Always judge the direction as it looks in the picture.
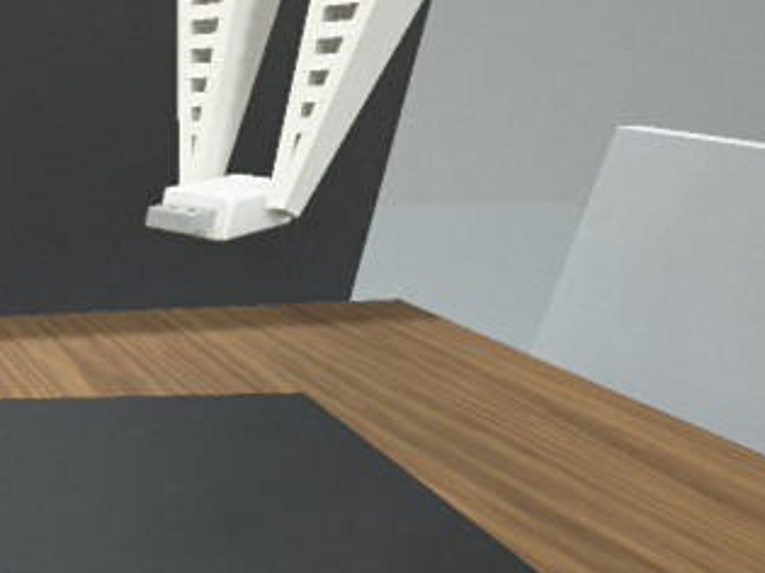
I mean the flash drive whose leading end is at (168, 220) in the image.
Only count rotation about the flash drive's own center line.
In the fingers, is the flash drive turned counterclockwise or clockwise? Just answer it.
Clockwise
